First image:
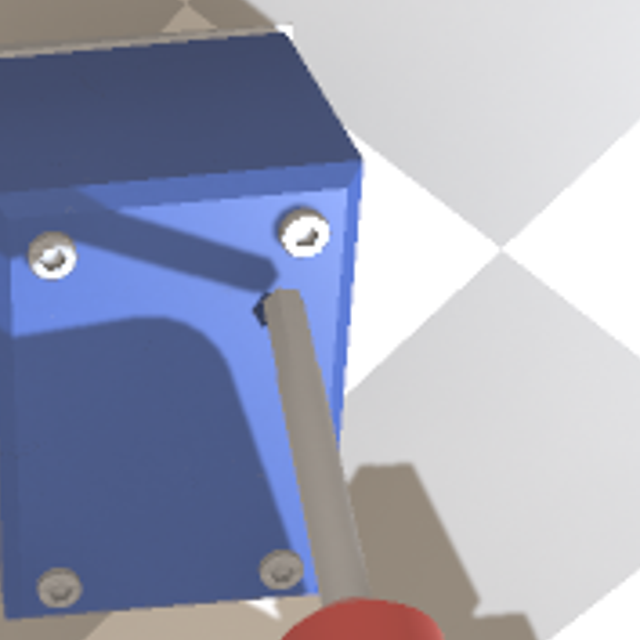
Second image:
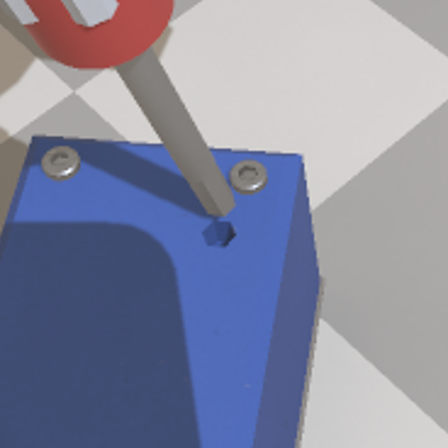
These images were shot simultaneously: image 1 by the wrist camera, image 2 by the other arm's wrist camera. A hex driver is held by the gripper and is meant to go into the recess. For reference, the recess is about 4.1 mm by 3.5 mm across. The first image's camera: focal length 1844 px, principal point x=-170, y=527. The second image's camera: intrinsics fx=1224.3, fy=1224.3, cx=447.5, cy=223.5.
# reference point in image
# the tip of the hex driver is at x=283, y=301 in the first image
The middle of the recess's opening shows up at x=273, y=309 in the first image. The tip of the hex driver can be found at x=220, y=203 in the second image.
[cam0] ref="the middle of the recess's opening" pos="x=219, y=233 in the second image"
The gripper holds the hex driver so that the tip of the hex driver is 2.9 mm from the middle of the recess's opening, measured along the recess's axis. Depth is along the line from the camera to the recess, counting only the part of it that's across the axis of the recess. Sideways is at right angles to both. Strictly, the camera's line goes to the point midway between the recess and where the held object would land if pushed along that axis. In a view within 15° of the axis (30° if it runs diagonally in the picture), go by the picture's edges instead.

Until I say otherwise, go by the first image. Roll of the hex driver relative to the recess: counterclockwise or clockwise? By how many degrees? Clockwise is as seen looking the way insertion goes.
Clockwise, 8 deg
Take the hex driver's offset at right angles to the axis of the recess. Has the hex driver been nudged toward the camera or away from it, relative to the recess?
Toward it
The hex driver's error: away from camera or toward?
Toward the camera.
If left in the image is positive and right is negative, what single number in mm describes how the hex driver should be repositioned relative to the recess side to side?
+1.1 mm
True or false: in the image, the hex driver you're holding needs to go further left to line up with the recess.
True
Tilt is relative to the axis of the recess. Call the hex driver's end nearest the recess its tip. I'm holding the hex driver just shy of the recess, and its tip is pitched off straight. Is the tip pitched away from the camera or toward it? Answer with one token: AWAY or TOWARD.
TOWARD
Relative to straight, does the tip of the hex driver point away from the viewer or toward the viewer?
toward
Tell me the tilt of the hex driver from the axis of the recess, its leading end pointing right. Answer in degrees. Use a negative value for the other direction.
8
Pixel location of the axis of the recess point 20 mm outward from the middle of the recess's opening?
x=325, y=425
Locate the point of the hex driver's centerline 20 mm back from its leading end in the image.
x=315, y=454
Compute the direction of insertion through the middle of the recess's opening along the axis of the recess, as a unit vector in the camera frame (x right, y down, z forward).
[-0.02, -0.58, 0.81]
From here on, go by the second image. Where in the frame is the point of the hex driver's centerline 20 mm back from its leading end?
x=172, y=123
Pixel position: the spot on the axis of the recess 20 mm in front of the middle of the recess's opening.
x=191, y=130
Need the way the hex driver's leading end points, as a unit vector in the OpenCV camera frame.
[0.07, 0.38, 0.92]
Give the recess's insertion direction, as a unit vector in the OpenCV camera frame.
[-0.02, 0.54, 0.84]
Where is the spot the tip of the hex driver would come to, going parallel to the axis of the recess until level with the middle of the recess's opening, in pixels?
x=223, y=216
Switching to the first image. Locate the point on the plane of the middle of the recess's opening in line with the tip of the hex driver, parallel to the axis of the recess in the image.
x=276, y=286
